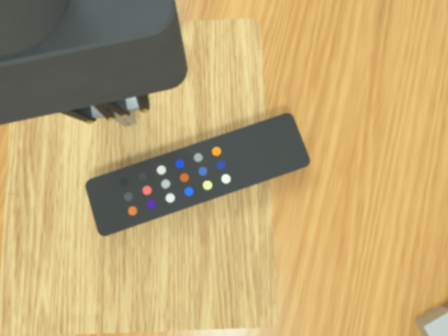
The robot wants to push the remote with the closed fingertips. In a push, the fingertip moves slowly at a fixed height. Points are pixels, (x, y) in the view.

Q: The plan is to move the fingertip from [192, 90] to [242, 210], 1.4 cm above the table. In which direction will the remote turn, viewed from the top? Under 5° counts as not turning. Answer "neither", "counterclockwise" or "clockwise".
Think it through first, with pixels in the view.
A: In the view, it goes mostly down.
The center of mass is at [198, 173].
The push's line passes right of the center of mass.
Pushing down, right of the center of mass, turns it clockwise.
Answer: clockwise
